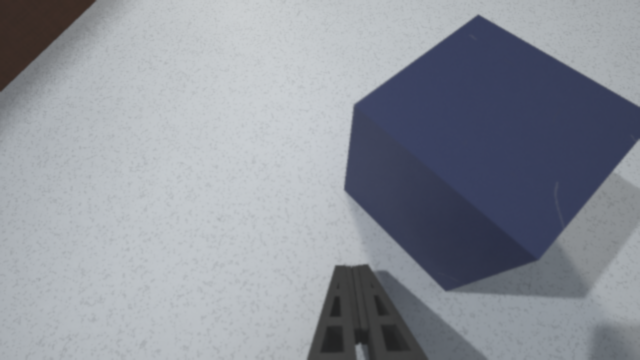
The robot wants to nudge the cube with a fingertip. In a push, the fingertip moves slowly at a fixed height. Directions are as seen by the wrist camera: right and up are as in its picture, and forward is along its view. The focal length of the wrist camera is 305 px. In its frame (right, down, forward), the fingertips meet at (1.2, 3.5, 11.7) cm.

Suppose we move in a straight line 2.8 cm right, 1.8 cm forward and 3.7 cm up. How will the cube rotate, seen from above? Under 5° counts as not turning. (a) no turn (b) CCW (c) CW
c

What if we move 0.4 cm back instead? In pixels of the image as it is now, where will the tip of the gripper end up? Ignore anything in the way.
(352, 275)
